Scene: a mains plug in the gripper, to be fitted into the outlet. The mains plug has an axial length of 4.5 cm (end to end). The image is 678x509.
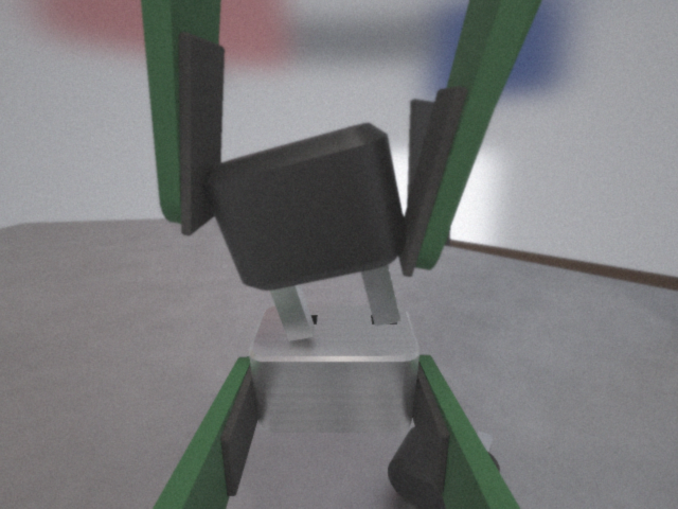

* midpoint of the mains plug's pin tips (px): (344, 328)
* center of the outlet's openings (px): (344, 319)
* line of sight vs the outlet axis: 55°
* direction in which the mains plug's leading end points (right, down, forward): [0.25, 0.89, 0.37]
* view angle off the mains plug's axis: 56°
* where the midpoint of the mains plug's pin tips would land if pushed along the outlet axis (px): (344, 340)
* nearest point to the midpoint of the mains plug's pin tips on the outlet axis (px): (344, 308)

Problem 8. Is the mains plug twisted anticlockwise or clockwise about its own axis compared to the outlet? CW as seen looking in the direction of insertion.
clockwise

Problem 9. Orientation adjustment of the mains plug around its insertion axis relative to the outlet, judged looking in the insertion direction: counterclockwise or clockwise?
counterclockwise

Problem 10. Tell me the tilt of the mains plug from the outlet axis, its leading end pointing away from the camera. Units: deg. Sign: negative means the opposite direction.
-1

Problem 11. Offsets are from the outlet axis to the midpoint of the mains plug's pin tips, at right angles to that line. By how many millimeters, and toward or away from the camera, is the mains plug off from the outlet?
9 mm toward the camera.

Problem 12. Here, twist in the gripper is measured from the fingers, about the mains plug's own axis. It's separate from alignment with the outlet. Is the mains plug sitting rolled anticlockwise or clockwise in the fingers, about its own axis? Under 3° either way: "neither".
neither

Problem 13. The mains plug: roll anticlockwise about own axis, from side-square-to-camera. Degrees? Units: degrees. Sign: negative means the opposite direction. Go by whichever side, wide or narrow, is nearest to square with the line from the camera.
-13
